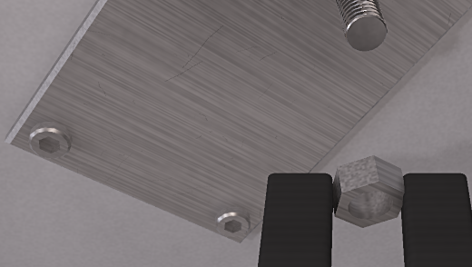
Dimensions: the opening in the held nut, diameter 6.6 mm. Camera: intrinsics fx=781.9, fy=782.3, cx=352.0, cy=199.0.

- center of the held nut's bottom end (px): (365, 178)
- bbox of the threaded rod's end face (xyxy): [345, 15, 387, 52]
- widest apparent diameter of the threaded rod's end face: 43 px
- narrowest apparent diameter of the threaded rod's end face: 36 px
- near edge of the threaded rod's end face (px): (362, 16)
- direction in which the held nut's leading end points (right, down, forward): [-0.14, -0.79, 0.60]
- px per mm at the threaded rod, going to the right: 7.4
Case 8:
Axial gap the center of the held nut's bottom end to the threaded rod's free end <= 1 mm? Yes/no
no
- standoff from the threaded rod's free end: 6.4 mm
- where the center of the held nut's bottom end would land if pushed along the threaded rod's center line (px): (358, 150)
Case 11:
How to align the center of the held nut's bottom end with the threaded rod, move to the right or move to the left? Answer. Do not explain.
right
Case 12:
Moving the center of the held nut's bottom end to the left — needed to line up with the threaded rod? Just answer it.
no
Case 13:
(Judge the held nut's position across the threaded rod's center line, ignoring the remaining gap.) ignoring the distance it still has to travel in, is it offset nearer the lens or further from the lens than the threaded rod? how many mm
further from the lens, 20.1 mm
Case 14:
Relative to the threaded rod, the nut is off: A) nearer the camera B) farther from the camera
B
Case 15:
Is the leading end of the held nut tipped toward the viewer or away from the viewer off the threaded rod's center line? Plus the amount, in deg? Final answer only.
toward, 8.1°
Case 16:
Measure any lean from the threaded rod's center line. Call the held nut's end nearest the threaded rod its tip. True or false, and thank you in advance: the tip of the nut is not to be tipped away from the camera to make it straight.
False
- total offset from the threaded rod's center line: 20.8 mm
